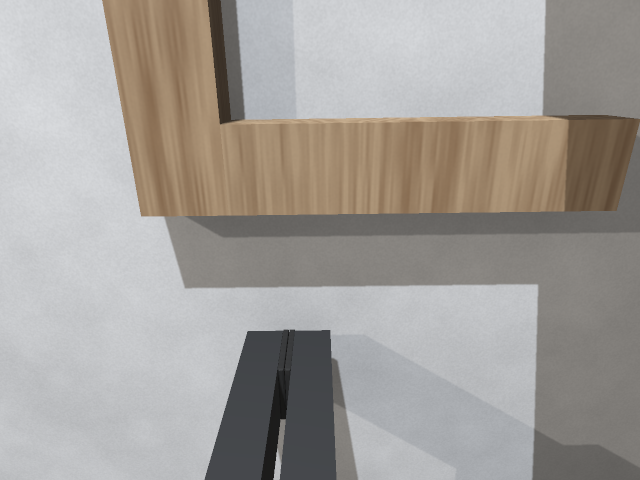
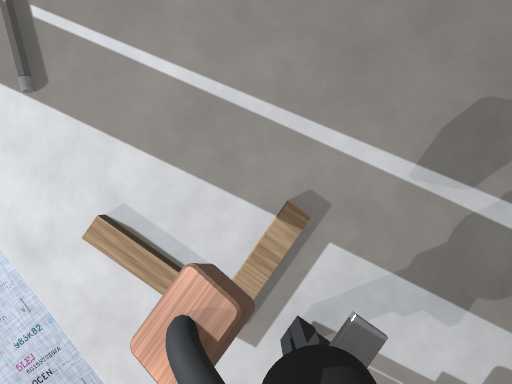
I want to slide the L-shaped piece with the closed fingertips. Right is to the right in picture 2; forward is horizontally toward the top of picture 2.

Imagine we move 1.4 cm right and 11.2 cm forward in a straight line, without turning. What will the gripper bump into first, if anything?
The L-shaped piece
